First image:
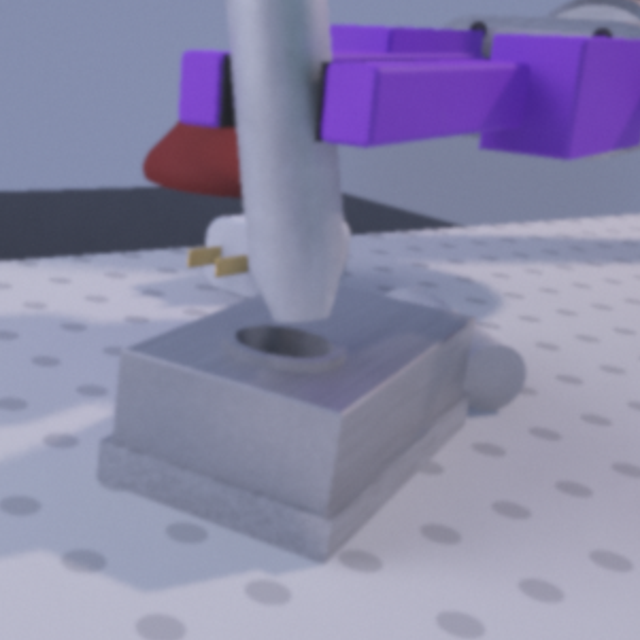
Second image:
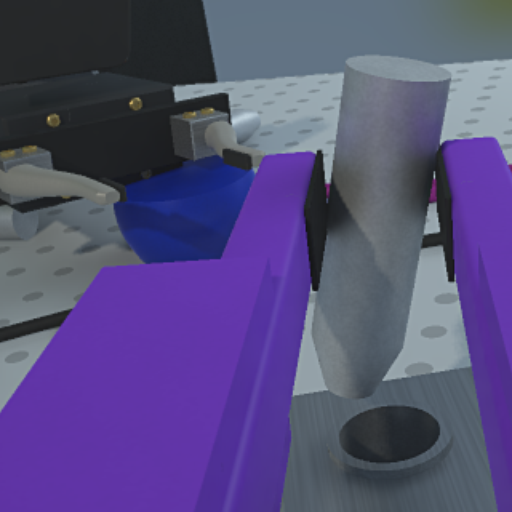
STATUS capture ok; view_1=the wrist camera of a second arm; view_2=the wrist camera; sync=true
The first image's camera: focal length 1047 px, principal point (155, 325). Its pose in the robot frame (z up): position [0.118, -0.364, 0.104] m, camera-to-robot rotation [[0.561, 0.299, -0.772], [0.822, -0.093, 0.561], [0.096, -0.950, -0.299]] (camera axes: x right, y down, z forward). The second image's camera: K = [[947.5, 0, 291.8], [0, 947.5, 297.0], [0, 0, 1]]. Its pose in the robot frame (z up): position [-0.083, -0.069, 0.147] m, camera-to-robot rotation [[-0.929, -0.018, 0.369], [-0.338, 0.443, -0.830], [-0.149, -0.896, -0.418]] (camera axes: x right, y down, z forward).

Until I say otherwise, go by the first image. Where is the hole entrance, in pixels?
(284, 341)

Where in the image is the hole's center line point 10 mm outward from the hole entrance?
(290, 294)

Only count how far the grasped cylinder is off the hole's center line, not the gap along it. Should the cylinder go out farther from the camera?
Yes

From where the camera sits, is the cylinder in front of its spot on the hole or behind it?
in front

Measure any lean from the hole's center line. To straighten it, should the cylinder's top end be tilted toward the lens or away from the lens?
Toward the lens, 8 degrees.

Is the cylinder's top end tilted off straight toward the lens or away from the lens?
Away from the lens, 8 degrees.

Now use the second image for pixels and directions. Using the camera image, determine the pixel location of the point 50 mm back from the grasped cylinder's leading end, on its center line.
(386, 150)

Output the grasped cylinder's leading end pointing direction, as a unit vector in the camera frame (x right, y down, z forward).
[-0.10, 0.89, 0.44]

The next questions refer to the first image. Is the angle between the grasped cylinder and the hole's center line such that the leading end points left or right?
right

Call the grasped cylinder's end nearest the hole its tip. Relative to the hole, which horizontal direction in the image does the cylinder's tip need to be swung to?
Left

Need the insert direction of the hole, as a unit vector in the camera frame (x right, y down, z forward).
[-0.10, 0.95, 0.30]

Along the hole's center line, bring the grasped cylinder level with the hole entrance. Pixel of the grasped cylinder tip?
(295, 356)

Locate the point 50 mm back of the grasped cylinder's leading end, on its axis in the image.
(280, 55)

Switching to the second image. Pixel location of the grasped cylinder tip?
(350, 384)

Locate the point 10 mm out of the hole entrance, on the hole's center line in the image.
(383, 390)

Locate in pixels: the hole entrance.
(389, 432)

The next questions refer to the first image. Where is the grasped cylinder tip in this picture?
(301, 317)

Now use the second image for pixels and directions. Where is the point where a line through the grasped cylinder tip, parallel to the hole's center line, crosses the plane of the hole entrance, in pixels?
(355, 418)

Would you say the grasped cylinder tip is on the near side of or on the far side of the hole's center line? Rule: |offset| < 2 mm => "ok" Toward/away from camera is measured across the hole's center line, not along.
far side

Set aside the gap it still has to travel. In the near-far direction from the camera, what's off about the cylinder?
It's too far from the camera.

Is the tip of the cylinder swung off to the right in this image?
No.

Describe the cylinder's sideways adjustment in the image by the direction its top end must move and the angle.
Left, 14°
